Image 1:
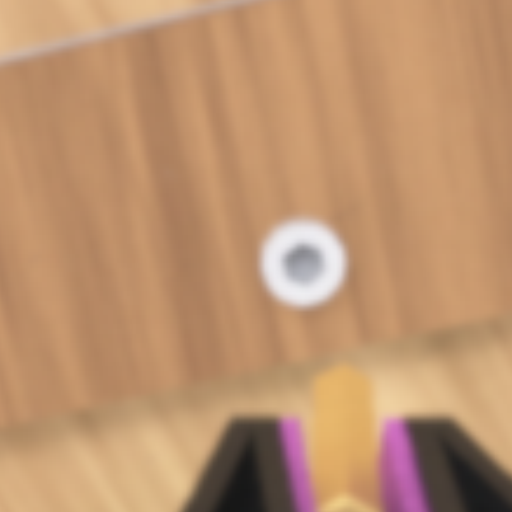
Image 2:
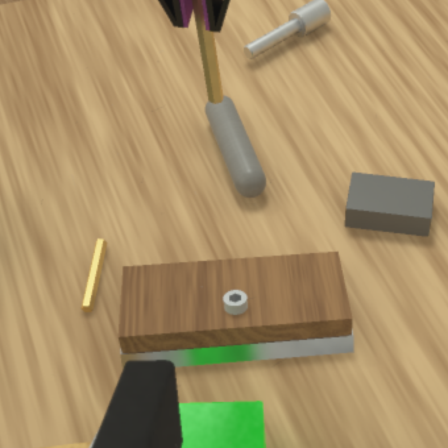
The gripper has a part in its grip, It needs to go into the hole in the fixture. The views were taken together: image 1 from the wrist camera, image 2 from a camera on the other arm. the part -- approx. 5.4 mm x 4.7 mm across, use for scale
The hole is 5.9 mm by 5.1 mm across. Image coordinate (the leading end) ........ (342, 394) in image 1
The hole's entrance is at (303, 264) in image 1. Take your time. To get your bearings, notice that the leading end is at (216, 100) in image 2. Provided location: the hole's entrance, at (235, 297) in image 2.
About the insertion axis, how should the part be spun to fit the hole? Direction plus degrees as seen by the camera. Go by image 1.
CCW 14°
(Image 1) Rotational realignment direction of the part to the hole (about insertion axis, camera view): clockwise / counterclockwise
counterclockwise
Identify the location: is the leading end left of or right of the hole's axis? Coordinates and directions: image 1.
Left
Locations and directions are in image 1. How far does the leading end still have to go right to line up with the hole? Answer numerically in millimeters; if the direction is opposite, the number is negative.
1.2
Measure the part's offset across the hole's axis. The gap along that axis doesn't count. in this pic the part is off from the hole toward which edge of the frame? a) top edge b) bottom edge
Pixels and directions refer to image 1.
a
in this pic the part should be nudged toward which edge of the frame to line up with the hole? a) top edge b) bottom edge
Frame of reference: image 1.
b
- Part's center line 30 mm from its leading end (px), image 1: (344, 491)
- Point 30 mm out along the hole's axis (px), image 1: (316, 311)
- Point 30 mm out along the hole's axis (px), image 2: (229, 241)
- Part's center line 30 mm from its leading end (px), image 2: (202, 14)
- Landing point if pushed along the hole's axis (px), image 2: (234, 290)
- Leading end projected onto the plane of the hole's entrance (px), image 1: (295, 228)
